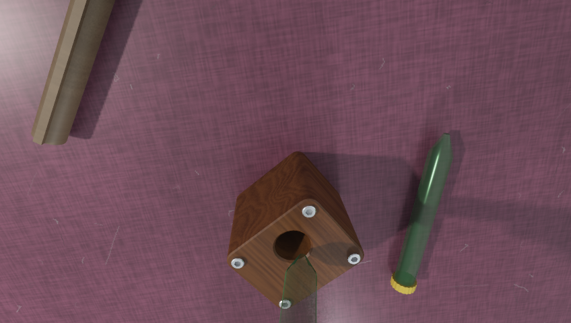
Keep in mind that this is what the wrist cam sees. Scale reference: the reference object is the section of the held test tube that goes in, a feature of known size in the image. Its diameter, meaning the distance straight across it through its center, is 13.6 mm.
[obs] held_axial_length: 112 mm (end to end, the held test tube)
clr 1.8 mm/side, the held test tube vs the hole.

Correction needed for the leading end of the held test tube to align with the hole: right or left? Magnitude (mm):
3.7 mm left

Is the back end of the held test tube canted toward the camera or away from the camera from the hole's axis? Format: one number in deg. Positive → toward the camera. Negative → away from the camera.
-0.3

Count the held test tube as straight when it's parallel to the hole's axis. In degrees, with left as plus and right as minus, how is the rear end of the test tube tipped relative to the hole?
+8.4°

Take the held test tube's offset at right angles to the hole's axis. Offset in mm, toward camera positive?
-2.9 mm

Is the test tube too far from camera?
Yes

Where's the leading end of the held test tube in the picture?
[302, 256]

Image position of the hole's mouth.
[293, 247]

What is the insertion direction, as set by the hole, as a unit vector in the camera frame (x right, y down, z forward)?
[-0.04, -0.40, 0.91]

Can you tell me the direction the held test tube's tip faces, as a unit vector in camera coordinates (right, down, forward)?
[0.10, -0.42, 0.90]

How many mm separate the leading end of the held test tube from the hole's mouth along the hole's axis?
4.0 mm

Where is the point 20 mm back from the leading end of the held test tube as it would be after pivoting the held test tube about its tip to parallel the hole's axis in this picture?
[307, 288]

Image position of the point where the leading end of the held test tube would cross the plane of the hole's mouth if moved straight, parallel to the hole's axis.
[301, 250]

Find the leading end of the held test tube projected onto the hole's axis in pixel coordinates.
[293, 252]
